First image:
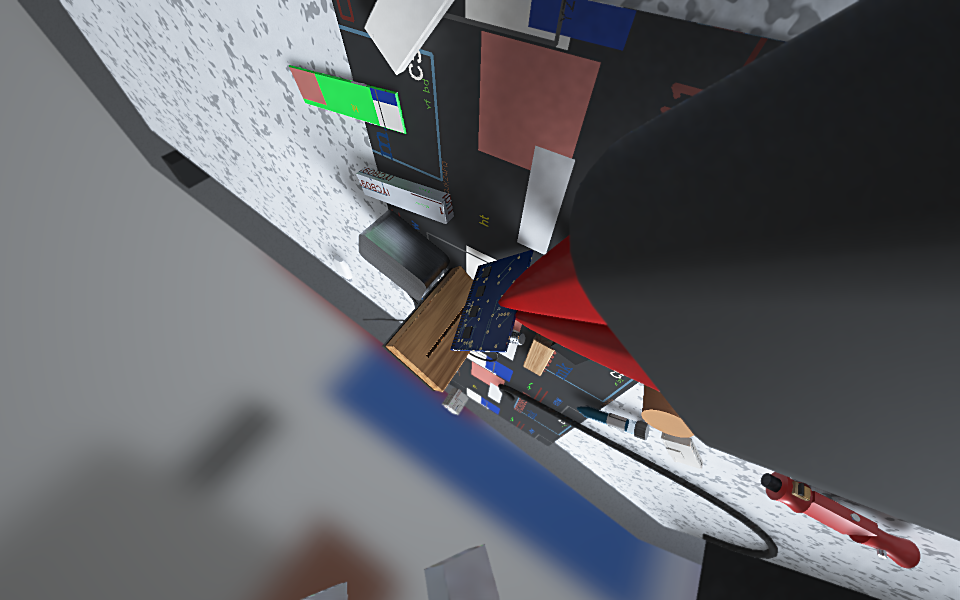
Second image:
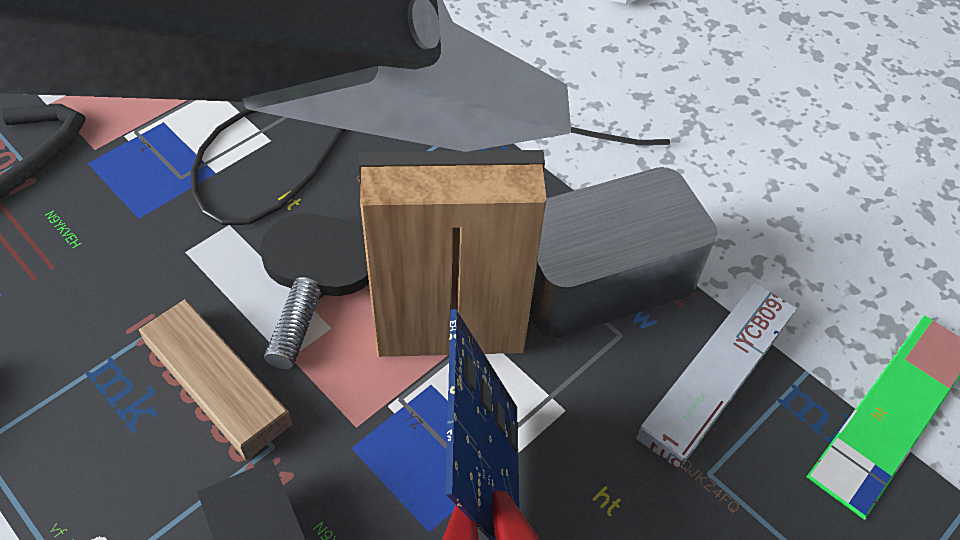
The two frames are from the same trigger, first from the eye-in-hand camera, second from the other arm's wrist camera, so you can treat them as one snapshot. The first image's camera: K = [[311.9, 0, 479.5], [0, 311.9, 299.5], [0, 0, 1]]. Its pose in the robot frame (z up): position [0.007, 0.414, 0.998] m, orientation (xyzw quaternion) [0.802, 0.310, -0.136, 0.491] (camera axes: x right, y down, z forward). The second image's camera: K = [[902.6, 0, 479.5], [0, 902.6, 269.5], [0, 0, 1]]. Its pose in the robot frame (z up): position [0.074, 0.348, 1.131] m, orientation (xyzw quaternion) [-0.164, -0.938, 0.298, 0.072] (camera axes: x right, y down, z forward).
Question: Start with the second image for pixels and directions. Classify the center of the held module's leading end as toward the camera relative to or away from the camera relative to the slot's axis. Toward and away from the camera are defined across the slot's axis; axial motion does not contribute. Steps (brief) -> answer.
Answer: The second image: leading end at [487, 362], slot at [455, 293]
The first image: leading end at [465, 306], slot at [453, 322]
Let g be the gap along the axis, d the offset away from the second image's camera, and s the offset to the right in the second image
s ≈ 8.1 mm
In the second image it looks 20.0 mm out along the axis: 0.83 g + 0.56 d - 0.01 s = 20.0
In the first image it looks -9.7 mm across the axis (down is positive): -0.71 d - 0.71 s = -9.7
Solving: g = 20.4 mm, d = 5.6 mm
Answer: Away
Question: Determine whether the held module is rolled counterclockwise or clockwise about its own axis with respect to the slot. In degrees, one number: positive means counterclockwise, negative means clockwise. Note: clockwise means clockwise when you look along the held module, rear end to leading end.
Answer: 19
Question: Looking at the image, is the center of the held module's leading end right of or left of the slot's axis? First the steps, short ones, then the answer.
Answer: Leading end at [487, 362], slot at [455, 293]
Gap along the axis ≈ 20.5 mm
Pushed straight in, it lands at [483, 302]
Its miss has a component of 27.7 px right
Scale that way ≈ 3.4 px/mm
Offset = 27.7 / 3.4 = 8.1 mm
Answer: Right
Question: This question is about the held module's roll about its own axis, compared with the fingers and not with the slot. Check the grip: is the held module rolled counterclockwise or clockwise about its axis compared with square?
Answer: Counterclockwise
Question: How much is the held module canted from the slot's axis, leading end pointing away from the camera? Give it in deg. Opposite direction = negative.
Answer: -2
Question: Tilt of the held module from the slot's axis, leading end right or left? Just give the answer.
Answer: Right
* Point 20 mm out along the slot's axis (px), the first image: [469, 320]
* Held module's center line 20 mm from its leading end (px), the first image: [485, 303]
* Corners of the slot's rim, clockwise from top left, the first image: [475, 292], [476, 294], [429, 356], [427, 354]
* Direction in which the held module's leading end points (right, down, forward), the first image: [-0.63, 0.10, 0.77]
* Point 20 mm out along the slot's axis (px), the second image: [457, 352]
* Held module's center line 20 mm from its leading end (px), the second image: [487, 427]
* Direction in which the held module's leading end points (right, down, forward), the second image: [0.01, -0.83, 0.55]
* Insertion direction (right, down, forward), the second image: [-0.05, -0.81, 0.58]
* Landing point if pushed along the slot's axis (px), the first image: [449, 309]
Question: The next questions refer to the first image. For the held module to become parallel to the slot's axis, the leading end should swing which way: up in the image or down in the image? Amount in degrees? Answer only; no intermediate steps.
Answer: 1° down
